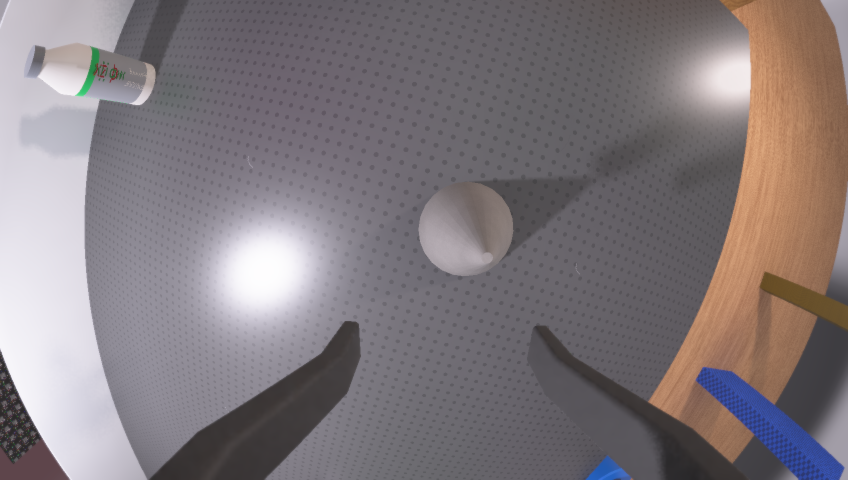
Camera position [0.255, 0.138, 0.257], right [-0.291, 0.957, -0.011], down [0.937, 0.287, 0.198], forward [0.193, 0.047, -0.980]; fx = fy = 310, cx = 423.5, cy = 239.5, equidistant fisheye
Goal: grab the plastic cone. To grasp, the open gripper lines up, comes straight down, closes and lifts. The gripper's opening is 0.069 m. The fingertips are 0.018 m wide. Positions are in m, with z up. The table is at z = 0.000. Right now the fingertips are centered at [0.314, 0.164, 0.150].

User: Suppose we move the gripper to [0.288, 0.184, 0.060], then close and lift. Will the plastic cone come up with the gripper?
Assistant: Yes.

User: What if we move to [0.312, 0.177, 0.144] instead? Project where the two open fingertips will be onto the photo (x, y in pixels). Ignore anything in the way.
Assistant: [393, 339] and [552, 339]

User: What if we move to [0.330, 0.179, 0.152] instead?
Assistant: [387, 382] and [545, 381]

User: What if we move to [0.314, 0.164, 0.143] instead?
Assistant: [363, 332] and [524, 335]

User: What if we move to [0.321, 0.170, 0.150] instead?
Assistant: [370, 358] and [535, 359]
